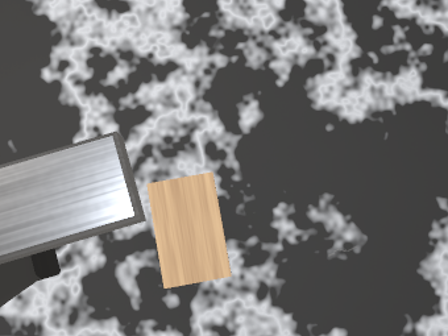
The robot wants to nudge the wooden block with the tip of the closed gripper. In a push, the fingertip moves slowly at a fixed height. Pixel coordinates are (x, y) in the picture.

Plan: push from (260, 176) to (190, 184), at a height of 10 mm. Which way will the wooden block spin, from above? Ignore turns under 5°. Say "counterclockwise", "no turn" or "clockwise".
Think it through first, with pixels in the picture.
In the picture, it goes mostly left.
The center of mass is at (190, 230).
The push's line passes above the center of mass.
Pushing left, above the center of mass, turns it counterclockwise.
Answer: counterclockwise
